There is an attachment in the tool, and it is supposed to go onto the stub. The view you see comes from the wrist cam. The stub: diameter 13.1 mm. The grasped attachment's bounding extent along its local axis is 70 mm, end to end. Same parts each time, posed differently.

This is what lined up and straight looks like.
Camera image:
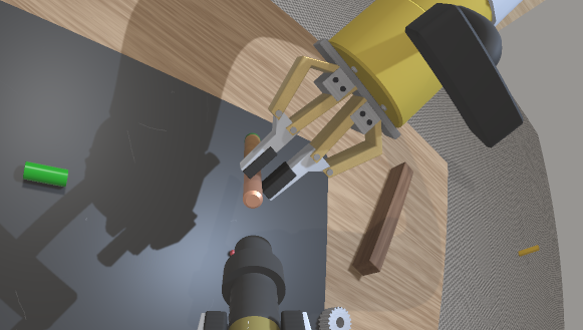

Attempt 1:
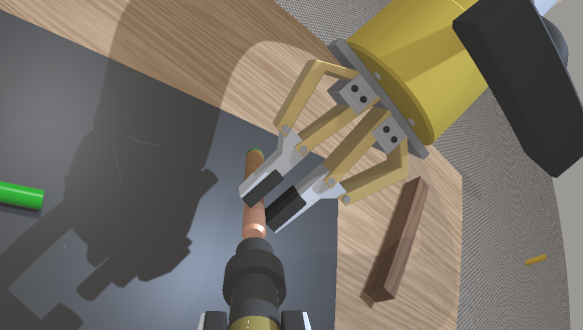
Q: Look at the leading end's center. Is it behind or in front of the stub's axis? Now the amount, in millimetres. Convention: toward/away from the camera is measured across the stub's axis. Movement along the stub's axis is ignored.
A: behind, 2.9 mm

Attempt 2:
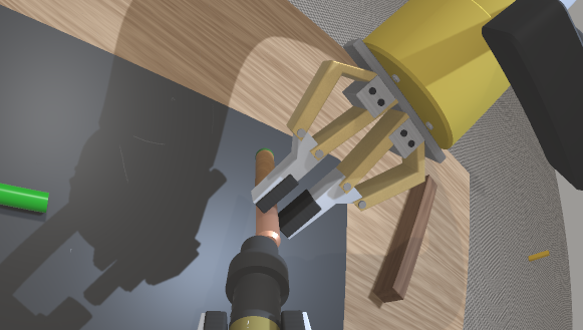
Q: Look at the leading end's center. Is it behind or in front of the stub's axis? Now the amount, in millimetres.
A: behind, 1.2 mm
